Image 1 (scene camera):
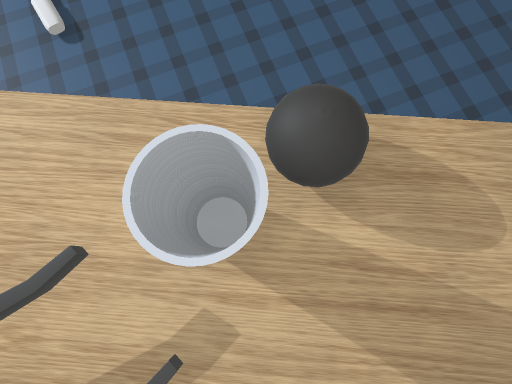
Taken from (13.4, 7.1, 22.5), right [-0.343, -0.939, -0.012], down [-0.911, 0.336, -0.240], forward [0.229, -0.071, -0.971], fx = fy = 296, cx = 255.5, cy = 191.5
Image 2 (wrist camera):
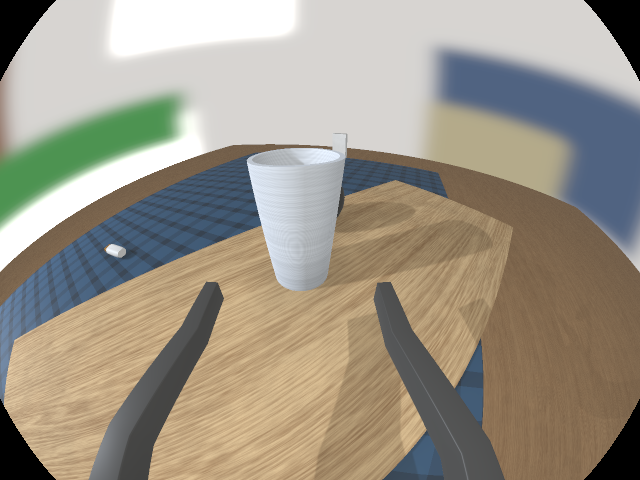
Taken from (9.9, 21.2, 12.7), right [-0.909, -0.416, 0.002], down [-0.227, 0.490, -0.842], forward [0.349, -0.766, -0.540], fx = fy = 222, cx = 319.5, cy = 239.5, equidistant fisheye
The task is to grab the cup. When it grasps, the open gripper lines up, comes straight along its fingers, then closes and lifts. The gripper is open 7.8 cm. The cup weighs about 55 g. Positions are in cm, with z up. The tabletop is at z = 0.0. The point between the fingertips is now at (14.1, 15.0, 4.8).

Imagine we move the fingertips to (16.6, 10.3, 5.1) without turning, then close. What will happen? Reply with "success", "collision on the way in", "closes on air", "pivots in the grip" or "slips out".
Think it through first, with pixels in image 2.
Open fingertips: (241, 233) and (354, 232)
Their height above the table: 5.1 cm
Way in: clear.
The fingers overlap it by 1.0 cm from their tips.
They meet a corner or a slope.
That's too steep for friction to hold.
Answer: slips out
